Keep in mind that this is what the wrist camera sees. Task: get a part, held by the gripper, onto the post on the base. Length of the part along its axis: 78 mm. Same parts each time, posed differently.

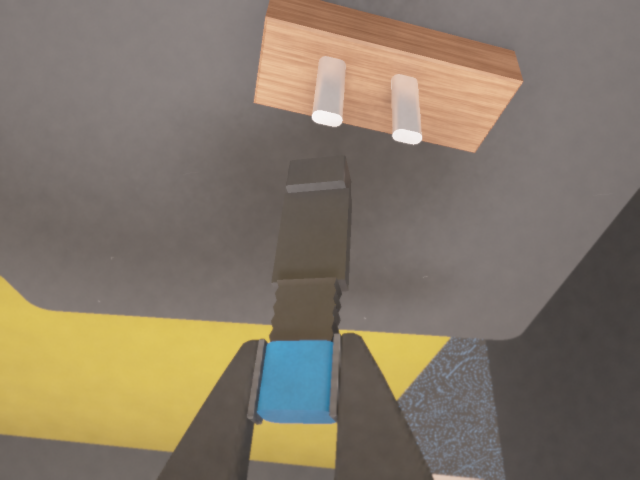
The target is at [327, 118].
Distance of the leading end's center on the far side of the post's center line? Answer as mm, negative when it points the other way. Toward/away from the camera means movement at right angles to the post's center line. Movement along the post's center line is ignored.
1.7
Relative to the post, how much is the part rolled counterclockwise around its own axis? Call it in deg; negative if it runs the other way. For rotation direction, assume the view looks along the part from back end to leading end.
24.4
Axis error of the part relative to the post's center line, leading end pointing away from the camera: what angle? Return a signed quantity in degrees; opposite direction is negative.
0.0
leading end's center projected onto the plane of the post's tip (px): [325, 122]
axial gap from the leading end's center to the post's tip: 24.4 mm

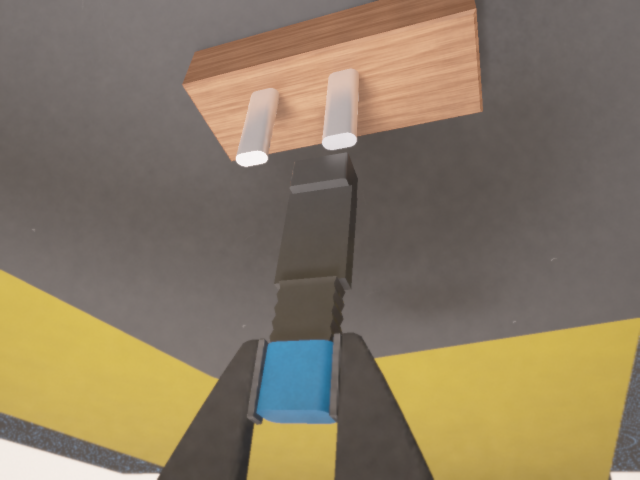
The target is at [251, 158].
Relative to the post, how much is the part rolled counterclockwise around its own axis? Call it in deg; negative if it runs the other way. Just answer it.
0.0
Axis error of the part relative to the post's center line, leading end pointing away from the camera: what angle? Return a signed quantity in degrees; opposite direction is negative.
-0.8
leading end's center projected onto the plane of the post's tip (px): [326, 165]
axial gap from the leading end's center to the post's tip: 2.1 mm

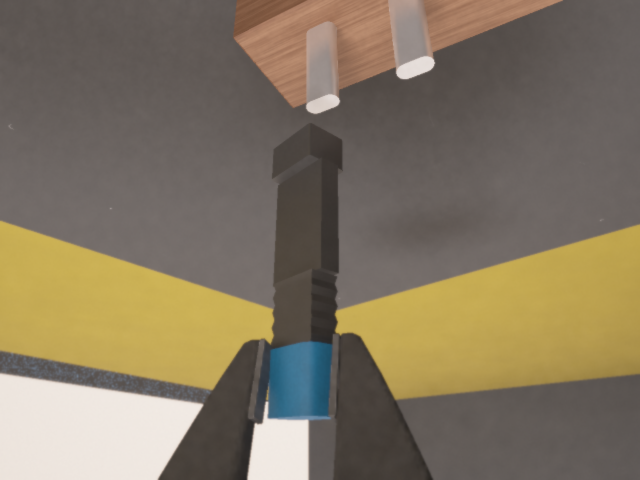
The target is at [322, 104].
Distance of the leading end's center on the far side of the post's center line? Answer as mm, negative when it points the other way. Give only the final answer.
3.0
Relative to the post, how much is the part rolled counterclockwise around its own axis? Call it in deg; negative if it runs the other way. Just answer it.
20.7
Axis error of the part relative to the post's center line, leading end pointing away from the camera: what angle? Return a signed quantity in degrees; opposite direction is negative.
-3.1
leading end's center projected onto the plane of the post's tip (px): [307, 110]
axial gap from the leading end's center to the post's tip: 13.4 mm

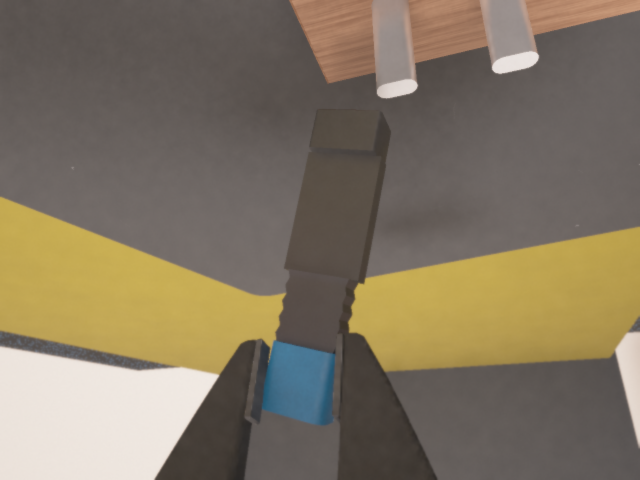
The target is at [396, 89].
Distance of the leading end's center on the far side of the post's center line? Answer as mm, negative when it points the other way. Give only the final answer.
2.8
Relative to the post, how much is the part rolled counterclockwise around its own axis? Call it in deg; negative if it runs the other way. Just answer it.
0.0
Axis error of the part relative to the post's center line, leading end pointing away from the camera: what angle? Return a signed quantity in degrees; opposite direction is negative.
-11.7
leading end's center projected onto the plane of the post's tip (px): [354, 100]
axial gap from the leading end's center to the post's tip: 6.9 mm

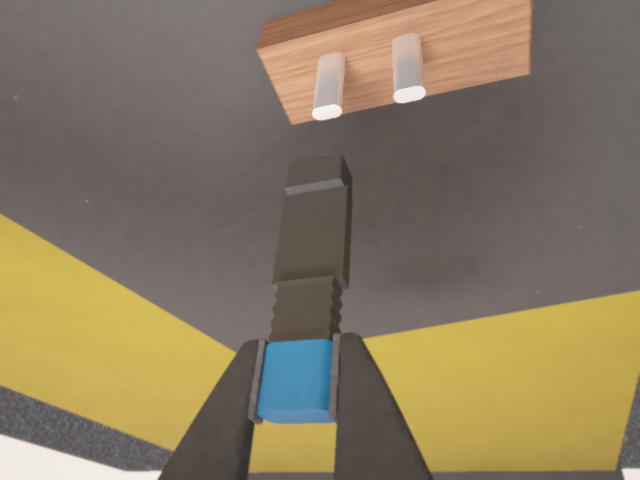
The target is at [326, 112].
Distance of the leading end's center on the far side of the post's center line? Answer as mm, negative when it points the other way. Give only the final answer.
0.0
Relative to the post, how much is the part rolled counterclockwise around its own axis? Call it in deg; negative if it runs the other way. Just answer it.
0.0
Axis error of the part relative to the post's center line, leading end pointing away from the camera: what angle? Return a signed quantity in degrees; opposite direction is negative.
0.0
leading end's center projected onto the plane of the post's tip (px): [326, 112]
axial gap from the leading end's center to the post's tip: 29.7 mm

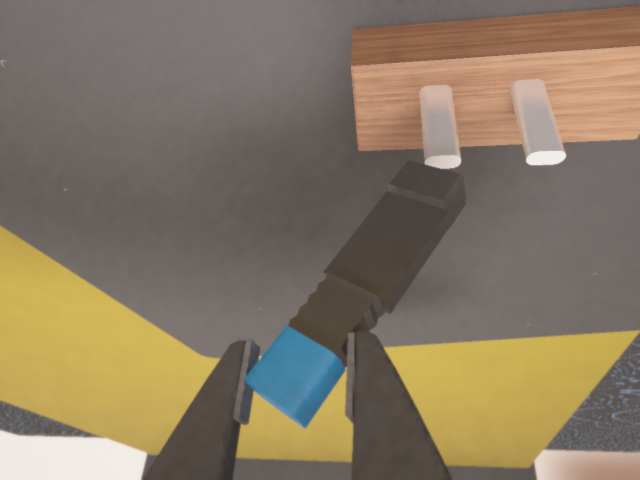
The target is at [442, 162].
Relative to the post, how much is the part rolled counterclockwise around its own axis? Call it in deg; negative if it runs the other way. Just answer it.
10.9
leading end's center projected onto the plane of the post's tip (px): [434, 162]
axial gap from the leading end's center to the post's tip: 8.0 mm

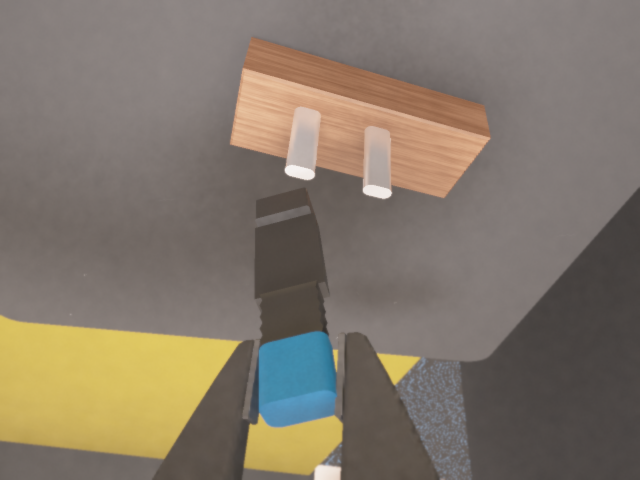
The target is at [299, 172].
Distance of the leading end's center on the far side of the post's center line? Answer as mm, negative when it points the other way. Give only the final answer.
3.6
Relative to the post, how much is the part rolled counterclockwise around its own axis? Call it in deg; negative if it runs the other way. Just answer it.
29.5
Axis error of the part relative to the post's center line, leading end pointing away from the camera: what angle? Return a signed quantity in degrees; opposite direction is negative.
16.1
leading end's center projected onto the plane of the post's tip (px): [290, 178]
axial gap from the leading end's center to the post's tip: 14.5 mm

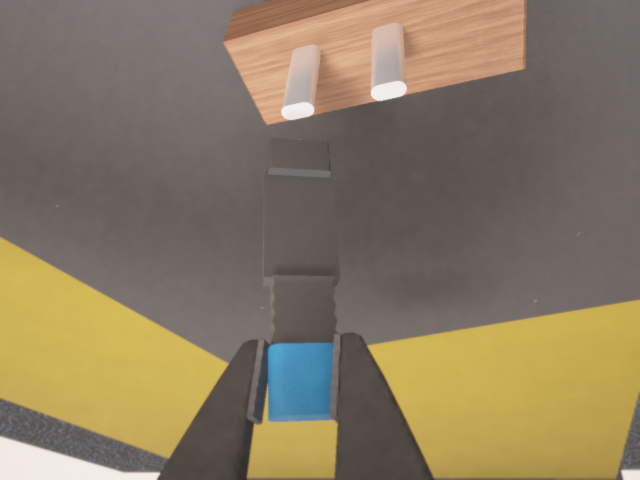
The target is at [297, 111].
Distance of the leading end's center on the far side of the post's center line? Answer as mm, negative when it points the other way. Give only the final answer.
3.1
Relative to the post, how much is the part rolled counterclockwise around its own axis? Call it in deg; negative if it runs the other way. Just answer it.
-27.7
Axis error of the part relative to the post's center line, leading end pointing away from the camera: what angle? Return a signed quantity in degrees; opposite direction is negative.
-7.3
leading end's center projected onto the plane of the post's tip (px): [301, 119]
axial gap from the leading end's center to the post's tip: 15.8 mm
